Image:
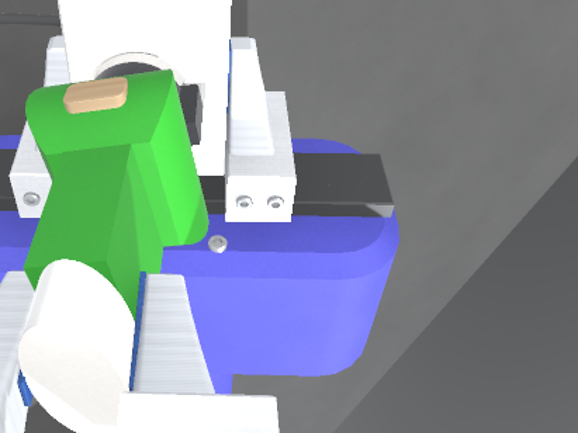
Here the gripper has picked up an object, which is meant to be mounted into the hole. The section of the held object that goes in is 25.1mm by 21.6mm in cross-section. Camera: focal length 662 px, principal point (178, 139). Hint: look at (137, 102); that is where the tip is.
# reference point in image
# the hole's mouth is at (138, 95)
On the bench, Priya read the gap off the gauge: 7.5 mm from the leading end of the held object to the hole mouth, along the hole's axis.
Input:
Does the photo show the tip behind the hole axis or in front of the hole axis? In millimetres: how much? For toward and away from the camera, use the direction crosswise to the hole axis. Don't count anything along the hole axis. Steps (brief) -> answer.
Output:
Tip at (137, 102), hole at (138, 95)
Gap along the axis ≈ 7.5 mm
Pushed straight in, it lands at (140, 82)
Its miss has a component of 13.0 px toward the viewer
Scale that way ≈ 3.49 px/mm
Offset = 13.0 / 3.49 = 3.7 mm
So: in front, 3.7 mm

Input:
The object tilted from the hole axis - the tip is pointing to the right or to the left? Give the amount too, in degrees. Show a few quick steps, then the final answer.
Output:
Tip at (137, 102)
50 mm back along its center line: (99, 277)
If it were straight, that would be at (111, 289)
The difference has a component of 14.0 px to the left
At about 6.22 px/mm, that's 14.0 / 6.22 = 2.3 mm
Its back end leans asin(2.3 / 50) = 3° that way, so its tip points to the right
So: right, 3°

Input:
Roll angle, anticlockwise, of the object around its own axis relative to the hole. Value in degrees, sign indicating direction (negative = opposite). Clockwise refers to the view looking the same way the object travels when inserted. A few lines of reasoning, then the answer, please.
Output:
Across its tip, its midline runs from (85, 109) to (190, 95)
Matched to the hole, that would run from (83, 100) to (191, 104)
So it's rolled about 11° anticlockwise
So: 11

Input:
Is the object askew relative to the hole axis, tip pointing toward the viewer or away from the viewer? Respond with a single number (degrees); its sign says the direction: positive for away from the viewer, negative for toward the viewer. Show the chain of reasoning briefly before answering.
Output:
Tip at (137, 102)
50 mm back along its center line: (99, 277)
If it were straight, that would be at (111, 289)
The difference has a component of 10.0 px toward the viewer
At about 3.79 px/mm, that's 10.0 / 3.79 = 2.6 mm
Its back end leans asin(2.6 / 50) = 3° that way, so its tip points away from the viewer
So: 3
